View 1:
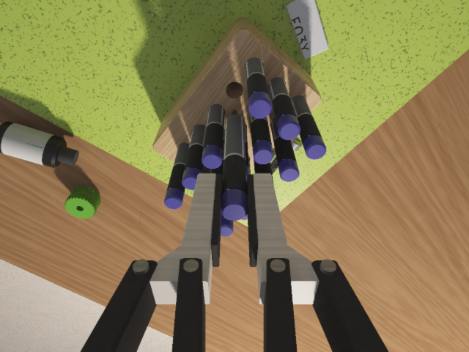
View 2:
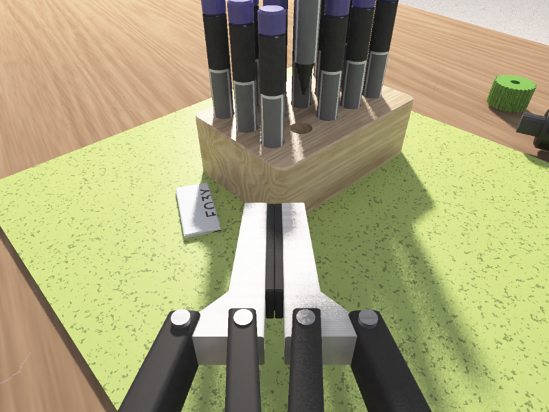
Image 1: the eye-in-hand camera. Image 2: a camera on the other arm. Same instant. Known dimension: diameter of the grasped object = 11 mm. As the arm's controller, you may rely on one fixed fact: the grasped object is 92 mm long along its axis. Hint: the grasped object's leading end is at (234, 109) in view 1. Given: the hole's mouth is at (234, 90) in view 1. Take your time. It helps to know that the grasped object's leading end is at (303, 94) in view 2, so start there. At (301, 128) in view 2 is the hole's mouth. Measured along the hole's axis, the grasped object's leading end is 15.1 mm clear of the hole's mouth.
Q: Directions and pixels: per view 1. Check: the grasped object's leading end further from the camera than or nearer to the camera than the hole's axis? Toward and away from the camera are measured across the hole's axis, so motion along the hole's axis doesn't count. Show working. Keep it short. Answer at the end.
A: View 1: leading end at (234, 109), hole at (234, 90)
View 2: leading end at (303, 94), hole at (301, 128)
Let g be the gap along the axis, d the offset away from view 1's camera, and s the offset to the right in view 1
s ≈ 0.1 mm
In view 1 it looks 11.8 mm out along the axis: 0.38 g + 0.92 d = 11.8
In view 2 it looks 16.4 mm out along the axis: 0.87 g + 0.49 d + 0.04 s = 16.4
Solving: g = 15.1 mm, d = 6.6 mm
So: further

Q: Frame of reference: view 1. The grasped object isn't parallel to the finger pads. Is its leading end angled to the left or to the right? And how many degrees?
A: 0°

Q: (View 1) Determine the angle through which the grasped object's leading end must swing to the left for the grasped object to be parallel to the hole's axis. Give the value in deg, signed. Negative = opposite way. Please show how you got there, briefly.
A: Leading end at (234, 109)
50 mm back along its center line: (234, 154)
If it were straight, that would be at (234, 154)
The difference has a component of 0.3 px to the left
At about 1.98 px/mm, that's 0.3 / 1.98 = 0.2 mm
Its tail end leans asin(0.2 / 50) = 0° that way
So: 0

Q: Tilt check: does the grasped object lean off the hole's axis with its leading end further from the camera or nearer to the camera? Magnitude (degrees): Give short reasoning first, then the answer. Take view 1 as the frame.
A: Leading end at (234, 109)
50 mm back along its center line: (234, 154)
If it were straight, that would be at (234, 154)
The difference has a component of 0.1 px nearer to the camera
At about 1.66 px/mm, that's 0.1 / 1.66 = 0.1 mm
Its tail end leans asin(0.1 / 50) = 0° that way
So: 0°
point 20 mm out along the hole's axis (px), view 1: (234, 103)
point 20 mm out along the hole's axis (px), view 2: (302, 90)
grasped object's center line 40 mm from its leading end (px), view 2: (308, 6)
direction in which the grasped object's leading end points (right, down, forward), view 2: [0.00, 0.76, 0.65]
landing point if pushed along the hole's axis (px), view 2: (302, 121)
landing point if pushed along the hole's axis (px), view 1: (234, 99)
